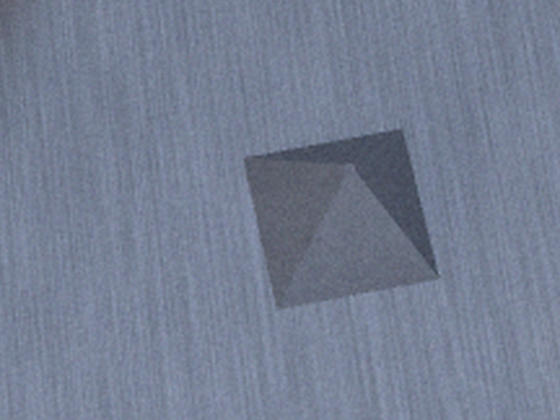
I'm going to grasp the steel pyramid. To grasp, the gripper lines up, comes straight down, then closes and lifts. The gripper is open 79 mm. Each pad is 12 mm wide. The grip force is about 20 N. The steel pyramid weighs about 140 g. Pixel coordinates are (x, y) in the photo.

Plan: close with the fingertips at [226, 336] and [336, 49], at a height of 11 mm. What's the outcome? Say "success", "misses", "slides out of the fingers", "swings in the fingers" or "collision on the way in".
slides out of the fingers
